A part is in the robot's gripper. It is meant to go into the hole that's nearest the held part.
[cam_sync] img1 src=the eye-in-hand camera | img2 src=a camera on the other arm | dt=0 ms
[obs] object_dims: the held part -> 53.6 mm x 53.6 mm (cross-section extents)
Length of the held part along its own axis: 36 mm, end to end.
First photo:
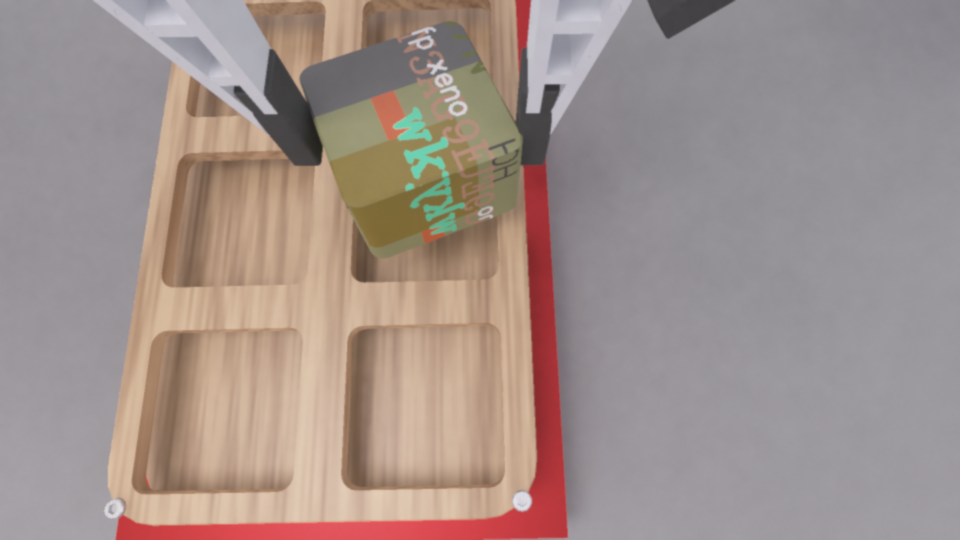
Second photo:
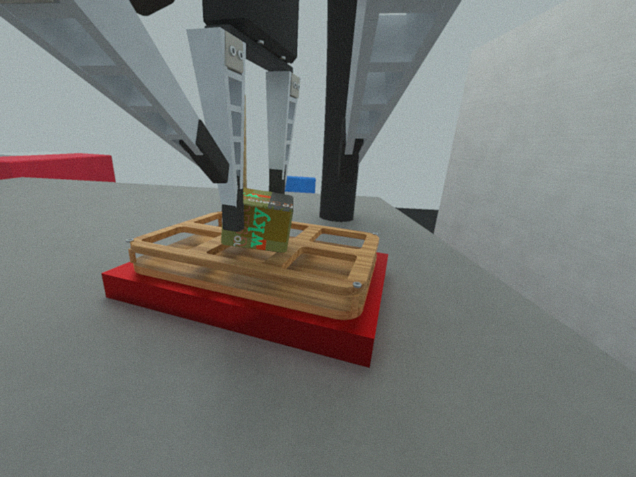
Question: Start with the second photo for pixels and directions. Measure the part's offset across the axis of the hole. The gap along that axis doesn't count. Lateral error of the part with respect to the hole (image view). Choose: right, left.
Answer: Right
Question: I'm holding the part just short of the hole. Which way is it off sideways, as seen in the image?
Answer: Right.
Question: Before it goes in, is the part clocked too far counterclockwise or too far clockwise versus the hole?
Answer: counterclockwise
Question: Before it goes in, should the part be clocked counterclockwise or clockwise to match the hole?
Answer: clockwise
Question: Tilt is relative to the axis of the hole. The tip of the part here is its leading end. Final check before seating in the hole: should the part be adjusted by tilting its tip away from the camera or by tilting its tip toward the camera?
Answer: It should be adjusted by tilting its tip 4° toward the camera.
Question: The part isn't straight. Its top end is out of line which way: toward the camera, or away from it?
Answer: toward
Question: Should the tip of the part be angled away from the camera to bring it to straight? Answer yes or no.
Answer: no
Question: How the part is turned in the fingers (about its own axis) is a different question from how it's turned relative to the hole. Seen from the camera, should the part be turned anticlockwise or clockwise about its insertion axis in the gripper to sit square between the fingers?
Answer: Clockwise
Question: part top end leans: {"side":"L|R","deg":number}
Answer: {"side":"R","deg":6}
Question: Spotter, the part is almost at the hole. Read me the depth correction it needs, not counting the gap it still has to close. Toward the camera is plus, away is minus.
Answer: -5.4 mm
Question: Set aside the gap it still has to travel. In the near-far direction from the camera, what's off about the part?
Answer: It's too near the camera.
